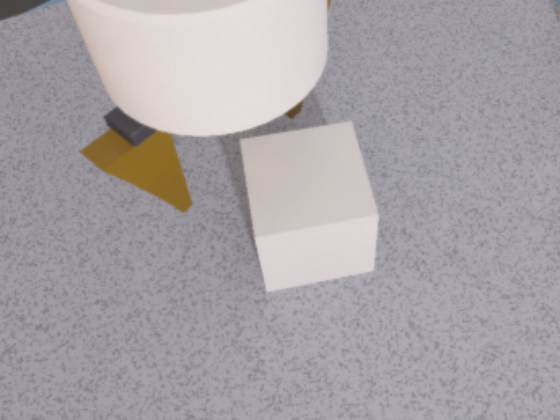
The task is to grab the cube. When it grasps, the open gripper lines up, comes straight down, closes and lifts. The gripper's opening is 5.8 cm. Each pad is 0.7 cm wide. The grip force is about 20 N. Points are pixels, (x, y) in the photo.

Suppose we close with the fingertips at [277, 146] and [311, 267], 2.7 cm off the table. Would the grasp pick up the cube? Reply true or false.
true
